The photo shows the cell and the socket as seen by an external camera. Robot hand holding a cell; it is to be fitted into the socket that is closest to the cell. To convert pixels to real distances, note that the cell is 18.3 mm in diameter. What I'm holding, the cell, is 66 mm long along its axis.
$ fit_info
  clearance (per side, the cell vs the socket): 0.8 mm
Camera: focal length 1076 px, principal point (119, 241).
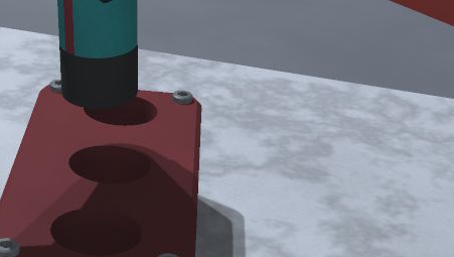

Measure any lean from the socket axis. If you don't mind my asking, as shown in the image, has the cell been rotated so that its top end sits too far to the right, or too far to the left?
Its top end sits 4° too far to the left.
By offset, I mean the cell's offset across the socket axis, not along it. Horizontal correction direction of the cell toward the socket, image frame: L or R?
R
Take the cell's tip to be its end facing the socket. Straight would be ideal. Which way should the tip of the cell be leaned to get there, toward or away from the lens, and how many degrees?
Toward the lens, 3°
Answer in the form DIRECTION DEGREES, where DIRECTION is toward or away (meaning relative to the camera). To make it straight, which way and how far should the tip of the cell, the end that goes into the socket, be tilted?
toward 3
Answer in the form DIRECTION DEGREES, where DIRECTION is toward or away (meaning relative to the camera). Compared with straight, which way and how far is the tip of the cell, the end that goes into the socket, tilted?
away 3
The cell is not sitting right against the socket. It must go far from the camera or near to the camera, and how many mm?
Near to the camera, by 9 mm.
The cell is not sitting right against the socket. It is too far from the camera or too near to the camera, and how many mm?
Too far from the camera, by 9 mm.
